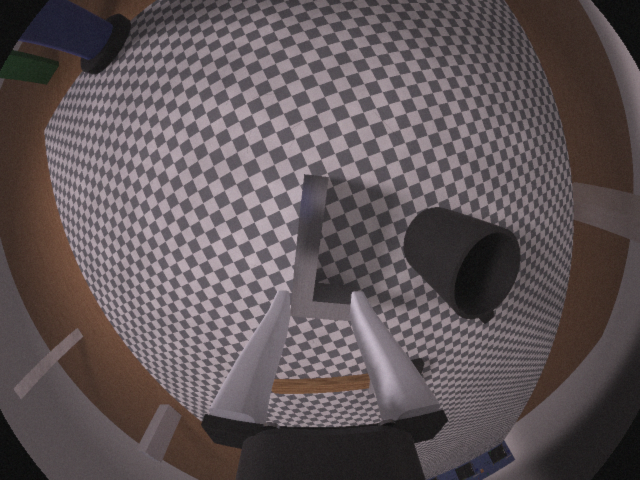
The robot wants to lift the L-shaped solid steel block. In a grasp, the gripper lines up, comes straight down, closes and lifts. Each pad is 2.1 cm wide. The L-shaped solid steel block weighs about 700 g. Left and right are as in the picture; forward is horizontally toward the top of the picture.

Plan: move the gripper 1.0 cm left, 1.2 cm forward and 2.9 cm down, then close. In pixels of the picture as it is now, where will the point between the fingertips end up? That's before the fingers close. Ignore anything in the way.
(306, 271)

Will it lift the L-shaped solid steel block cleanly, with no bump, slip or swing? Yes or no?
Yes
